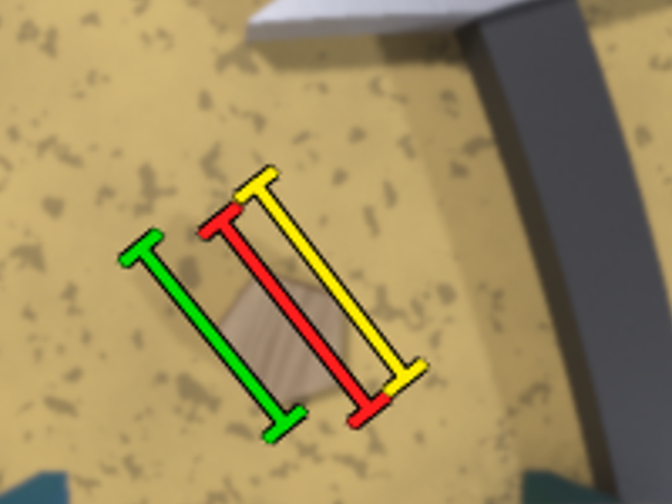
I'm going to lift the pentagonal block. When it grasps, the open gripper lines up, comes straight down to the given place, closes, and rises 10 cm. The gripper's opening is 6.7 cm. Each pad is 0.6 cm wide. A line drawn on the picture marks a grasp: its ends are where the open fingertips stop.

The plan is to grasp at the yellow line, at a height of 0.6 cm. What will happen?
It slips out as the fingers close.
